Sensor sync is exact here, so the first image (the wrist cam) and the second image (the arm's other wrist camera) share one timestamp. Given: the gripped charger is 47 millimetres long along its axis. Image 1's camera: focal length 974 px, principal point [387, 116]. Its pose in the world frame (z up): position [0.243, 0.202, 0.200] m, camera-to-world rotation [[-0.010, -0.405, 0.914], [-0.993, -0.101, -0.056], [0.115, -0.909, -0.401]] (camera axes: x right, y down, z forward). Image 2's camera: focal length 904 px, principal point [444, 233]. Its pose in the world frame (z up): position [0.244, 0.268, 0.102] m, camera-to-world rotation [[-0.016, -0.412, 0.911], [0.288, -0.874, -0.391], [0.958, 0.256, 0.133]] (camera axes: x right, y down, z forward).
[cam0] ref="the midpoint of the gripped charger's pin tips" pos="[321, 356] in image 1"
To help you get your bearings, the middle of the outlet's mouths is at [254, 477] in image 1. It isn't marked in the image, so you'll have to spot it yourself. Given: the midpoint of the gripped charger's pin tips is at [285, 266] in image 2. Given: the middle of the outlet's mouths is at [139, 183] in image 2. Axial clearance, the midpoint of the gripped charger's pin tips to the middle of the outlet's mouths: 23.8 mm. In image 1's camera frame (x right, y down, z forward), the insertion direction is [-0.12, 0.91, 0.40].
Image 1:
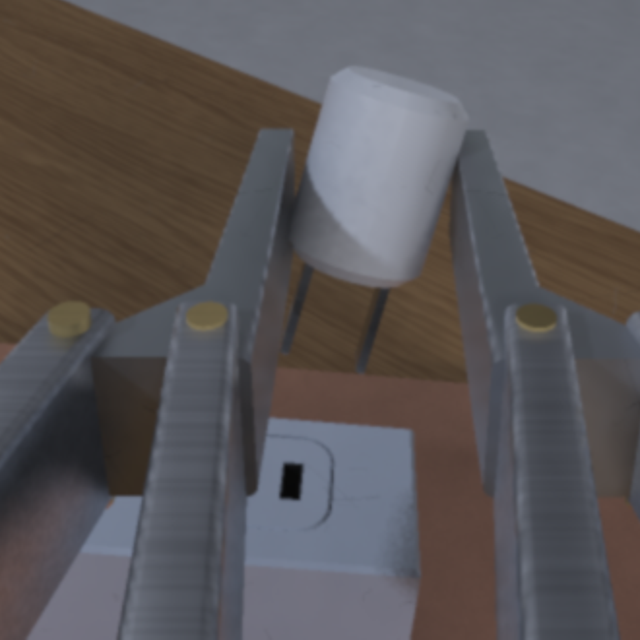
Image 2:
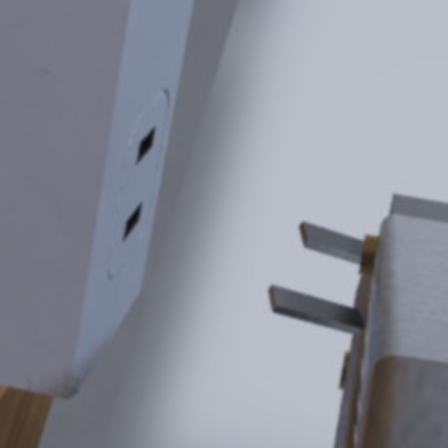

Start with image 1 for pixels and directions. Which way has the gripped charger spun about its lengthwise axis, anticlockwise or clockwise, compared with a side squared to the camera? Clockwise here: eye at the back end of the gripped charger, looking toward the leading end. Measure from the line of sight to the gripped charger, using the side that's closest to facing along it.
Anticlockwise
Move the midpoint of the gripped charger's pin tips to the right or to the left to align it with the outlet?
Left
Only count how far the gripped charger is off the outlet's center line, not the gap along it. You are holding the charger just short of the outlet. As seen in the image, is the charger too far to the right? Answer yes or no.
Yes
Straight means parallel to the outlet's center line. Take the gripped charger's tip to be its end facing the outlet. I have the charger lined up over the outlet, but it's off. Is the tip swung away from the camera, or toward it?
Toward the camera.
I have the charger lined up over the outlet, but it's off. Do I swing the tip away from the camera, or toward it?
Away from the camera.
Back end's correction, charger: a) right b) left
b
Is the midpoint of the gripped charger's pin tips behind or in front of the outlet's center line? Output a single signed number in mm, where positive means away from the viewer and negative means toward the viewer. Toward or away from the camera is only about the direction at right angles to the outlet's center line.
3
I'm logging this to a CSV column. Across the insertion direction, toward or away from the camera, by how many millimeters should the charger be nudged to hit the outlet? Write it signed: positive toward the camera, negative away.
3
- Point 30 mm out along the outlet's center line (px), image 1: [266, 334]
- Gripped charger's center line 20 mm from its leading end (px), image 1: [355, 243]
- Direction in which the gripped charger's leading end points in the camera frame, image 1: [-0.28, 0.95, 0.13]
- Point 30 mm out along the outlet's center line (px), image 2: [334, 234]
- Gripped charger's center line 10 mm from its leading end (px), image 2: [341, 282]
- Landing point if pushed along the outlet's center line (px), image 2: [136, 227]
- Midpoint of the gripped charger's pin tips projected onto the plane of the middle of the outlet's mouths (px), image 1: [309, 466]
